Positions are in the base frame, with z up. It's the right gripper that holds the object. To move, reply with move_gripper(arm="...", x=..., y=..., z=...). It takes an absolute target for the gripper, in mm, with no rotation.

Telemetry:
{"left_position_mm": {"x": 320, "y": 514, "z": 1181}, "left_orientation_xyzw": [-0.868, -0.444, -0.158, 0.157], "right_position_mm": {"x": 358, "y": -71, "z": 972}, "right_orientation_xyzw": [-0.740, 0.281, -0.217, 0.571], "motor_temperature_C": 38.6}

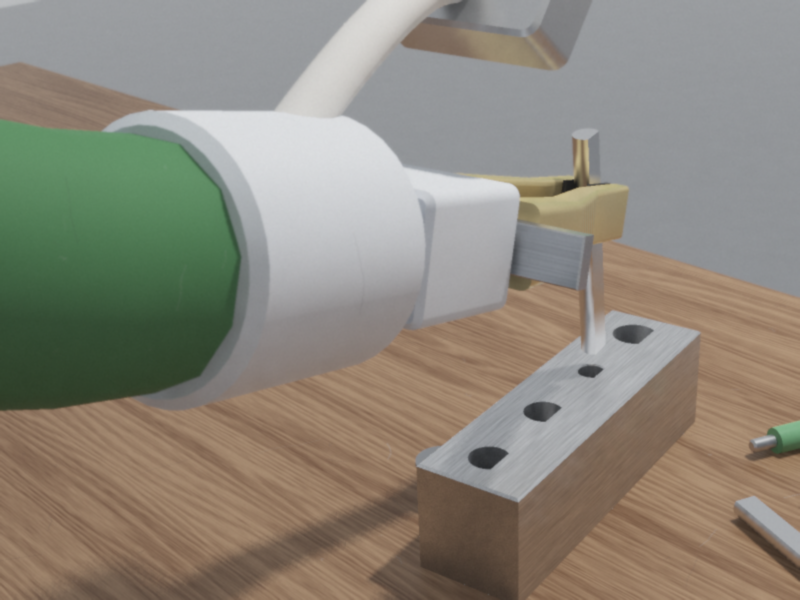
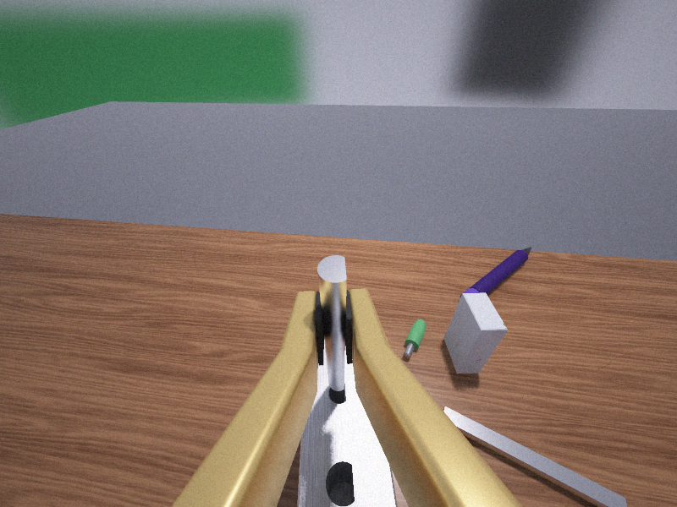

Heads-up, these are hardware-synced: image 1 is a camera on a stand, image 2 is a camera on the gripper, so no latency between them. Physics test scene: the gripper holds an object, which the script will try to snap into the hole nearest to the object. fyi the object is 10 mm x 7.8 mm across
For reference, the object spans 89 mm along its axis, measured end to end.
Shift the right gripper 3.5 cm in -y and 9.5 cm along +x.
move_gripper(arm="right", x=453, y=-106, z=972)

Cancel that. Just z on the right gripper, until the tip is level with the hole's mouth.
move_gripper(arm="right", x=358, y=-71, z=963)
